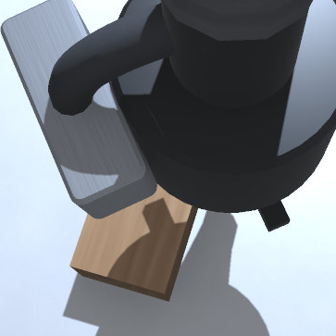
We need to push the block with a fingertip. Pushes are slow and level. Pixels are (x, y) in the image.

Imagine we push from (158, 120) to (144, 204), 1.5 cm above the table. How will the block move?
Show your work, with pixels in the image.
In the image, it goes mostly down.
The center of mass is at (138, 231).
The push's line passes through the center of mass.
Pushing down, through the center of mass, slides it with almost no turn.
Answer: It slides along with almost no turn.
